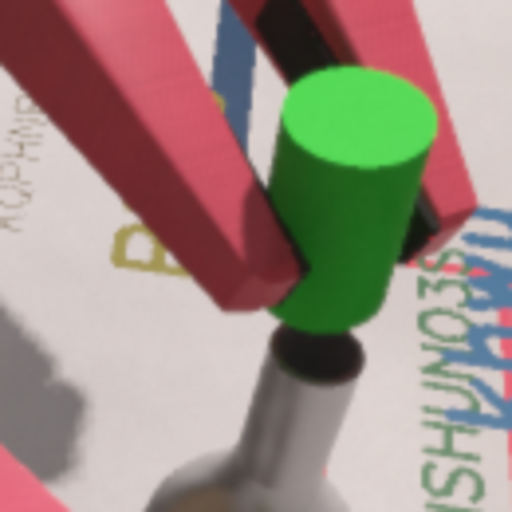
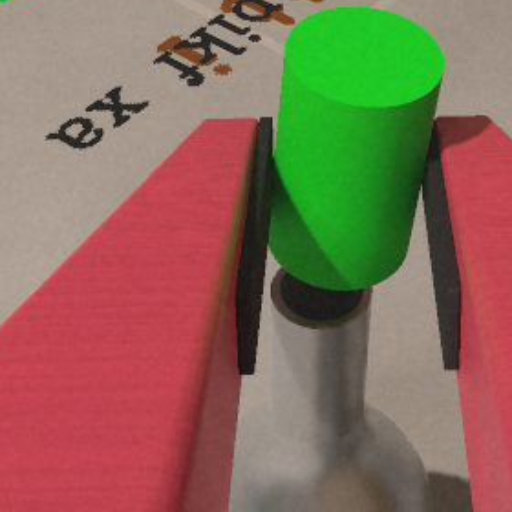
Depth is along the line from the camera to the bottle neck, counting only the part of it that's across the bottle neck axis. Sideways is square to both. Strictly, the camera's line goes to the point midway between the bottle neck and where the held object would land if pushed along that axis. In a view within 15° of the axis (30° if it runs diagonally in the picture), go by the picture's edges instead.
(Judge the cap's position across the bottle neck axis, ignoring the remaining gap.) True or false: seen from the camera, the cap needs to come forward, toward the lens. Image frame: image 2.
False
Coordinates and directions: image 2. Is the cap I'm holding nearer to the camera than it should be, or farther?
It's nearer than it should be.
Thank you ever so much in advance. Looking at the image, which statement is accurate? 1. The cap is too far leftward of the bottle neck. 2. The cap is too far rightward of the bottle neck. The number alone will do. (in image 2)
2
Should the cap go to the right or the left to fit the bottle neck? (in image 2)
It should go to the left.
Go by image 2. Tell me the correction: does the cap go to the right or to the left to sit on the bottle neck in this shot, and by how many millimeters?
To the left, 1.4 millimeters
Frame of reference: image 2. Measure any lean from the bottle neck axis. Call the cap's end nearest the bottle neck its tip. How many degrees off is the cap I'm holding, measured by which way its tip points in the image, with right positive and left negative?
-4°
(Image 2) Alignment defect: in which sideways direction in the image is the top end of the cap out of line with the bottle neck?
Right
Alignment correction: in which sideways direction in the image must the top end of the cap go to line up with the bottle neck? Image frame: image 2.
Left
